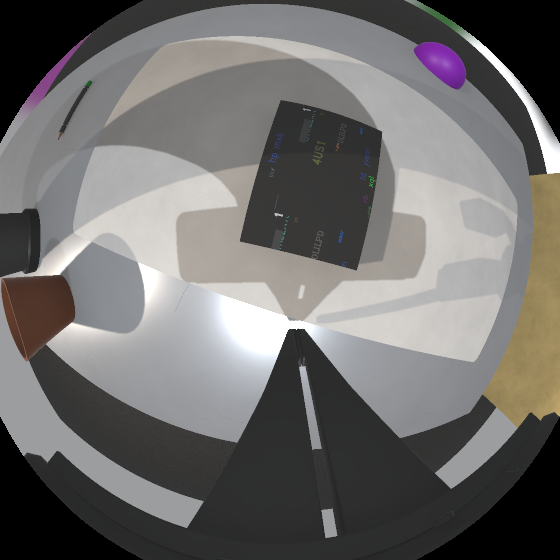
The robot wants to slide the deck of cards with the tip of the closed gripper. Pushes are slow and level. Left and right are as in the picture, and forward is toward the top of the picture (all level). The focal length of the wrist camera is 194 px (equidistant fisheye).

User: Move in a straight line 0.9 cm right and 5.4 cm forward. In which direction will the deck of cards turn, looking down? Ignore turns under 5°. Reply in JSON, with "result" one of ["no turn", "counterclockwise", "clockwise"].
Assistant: {"result": "no turn"}

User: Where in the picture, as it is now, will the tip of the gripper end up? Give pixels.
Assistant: [315, 235]
